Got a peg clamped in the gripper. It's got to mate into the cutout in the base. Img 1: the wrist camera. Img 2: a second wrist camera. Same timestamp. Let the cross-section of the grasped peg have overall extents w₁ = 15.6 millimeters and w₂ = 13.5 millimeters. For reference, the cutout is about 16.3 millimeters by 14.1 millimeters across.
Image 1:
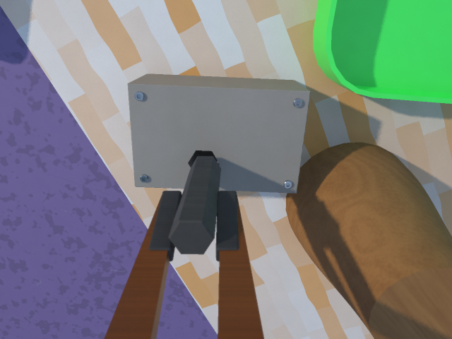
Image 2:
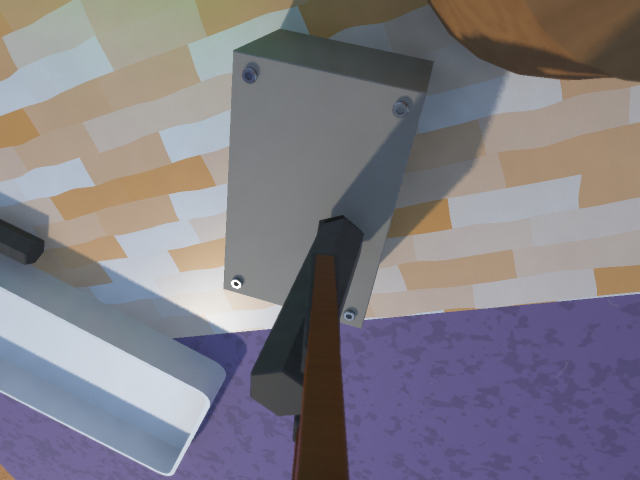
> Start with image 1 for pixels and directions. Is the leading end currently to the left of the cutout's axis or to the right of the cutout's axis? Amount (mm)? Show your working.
Leading end at (205, 168), cutout at (203, 163)
Gap along the axis ≈ 2.6 mm
Pushed straight in, it lands at (206, 166)
Its miss has a component of 2.9 px to the right
Scale that way ≈ 1.94 px/mm
Offset = 2.9 / 1.94 = 1.5 mm
Final answer: 1.5 mm right
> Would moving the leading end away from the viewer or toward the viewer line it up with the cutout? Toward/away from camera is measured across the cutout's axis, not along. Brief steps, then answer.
Image 1: leading end at (205, 168), cutout at (203, 163)
Image 2: leading end at (341, 238), cutout at (338, 236)
Let g be the gap along the axis, d the offset away from image 1's camera, and s the offset to the right in image 1
s ≈ 1.5 mm
In image 1 it looks 2.1 mm out along the axis: 0.37 g + 0.93 d - 0.01 s = 2.1
In image 2 it looks 0.2 mm out along the axis: 0.55 g - 0.02 d - 0.83 s = 0.2
Solving: g = 2.7 mm, d = 1.2 mm
Final answer: toward
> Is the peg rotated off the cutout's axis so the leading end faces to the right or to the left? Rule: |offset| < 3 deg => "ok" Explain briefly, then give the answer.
Leading end at (205, 168)
50 mm back along its center line: (195, 219)
If it were straight, that would be at (197, 219)
The difference has a component of 2.1 px to the left
At about 2.71 px/mm, that's 2.1 / 2.71 = 0.8 mm
Its tail end leans asin(0.8 / 50) = 1° that way, so its leading end points to the right
Final answer: ok
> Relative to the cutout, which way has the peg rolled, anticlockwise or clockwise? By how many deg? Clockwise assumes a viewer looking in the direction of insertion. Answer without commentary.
2 deg anticlockwise
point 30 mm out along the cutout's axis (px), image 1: (198, 189)
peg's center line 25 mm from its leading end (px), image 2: (322, 286)
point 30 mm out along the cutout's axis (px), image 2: (314, 292)
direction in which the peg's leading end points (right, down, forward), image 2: [0.25, -0.53, 0.81]
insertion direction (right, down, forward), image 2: [0.25, -0.52, 0.82]
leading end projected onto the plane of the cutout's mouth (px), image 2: (343, 234)
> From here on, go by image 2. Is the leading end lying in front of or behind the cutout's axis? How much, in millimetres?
1.5 mm in front
